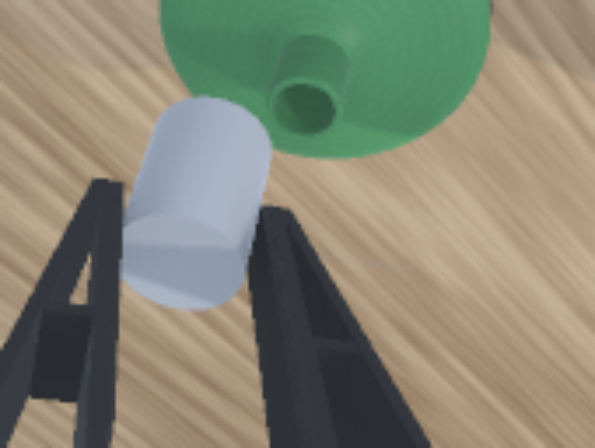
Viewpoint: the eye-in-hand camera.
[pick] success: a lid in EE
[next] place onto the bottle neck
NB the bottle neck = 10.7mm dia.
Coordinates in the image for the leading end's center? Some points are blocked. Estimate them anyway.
(212, 144)

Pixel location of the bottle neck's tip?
(304, 109)

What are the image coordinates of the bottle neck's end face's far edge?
(295, 138)

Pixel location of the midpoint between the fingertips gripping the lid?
(186, 222)

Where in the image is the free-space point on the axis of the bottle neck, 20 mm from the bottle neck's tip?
(283, 205)

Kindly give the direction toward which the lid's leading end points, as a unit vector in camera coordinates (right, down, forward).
[0.16, -0.68, 0.72]

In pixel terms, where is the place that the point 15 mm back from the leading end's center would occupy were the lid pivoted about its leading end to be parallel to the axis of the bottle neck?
(189, 220)

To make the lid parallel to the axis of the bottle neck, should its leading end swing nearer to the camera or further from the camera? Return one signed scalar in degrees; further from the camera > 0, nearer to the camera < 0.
0.1

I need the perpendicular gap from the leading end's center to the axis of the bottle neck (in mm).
11.0
